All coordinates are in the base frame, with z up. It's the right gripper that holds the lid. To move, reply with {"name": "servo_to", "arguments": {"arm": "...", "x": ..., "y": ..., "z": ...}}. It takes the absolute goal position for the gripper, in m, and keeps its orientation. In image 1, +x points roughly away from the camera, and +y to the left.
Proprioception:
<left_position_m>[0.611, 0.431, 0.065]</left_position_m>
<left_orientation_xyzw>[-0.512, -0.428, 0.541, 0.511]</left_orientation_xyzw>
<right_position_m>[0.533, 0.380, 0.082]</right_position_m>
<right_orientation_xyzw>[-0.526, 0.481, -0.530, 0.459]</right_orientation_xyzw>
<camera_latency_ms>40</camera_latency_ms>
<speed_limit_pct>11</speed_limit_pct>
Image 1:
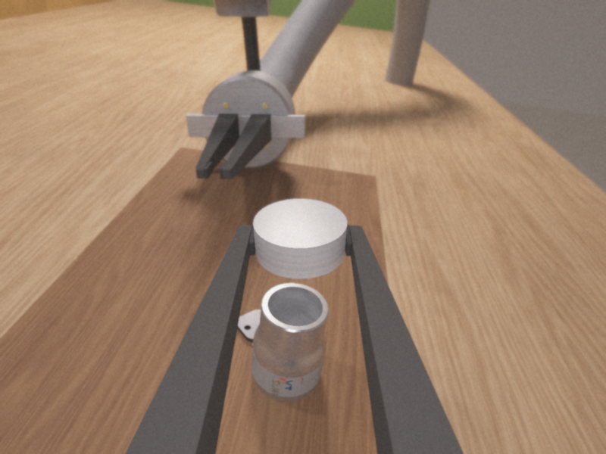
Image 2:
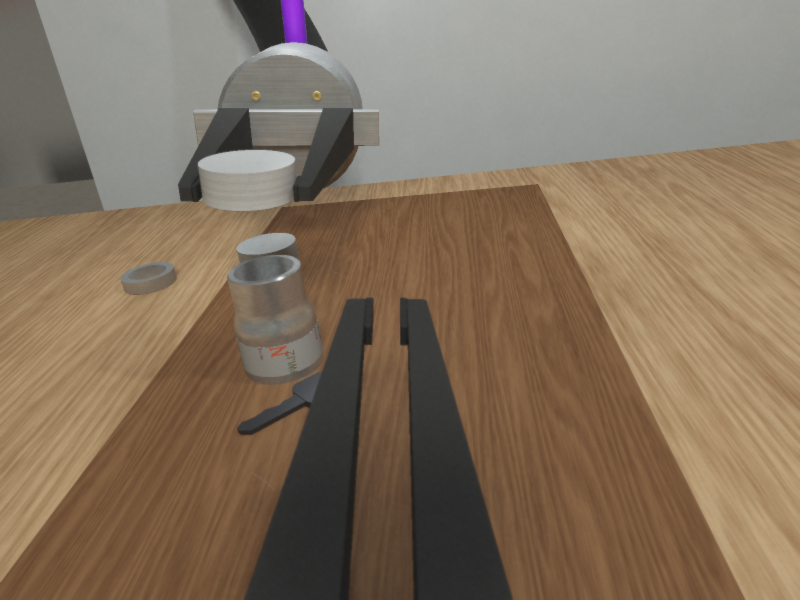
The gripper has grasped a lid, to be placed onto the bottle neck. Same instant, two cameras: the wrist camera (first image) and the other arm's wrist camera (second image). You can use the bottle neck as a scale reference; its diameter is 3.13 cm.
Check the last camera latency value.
40 ms
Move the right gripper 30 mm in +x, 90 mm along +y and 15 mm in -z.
{"name": "servo_to", "arguments": {"arm": "right", "x": 0.563, "y": 0.470, "z": 0.067}}
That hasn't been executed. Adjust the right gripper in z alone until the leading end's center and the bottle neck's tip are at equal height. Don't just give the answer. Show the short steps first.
Now at [0.533, 0.380, 0.082]
Move by [0.000, 0.000, -0.031]
x: 0.533 + 0.000 = 0.533
y: 0.380 + 0.000 = 0.380
z: 0.082 - 0.031 = 0.051
Answer: {"name": "servo_to", "arguments": {"arm": "right", "x": 0.533, "y": 0.380, "z": 0.051}}
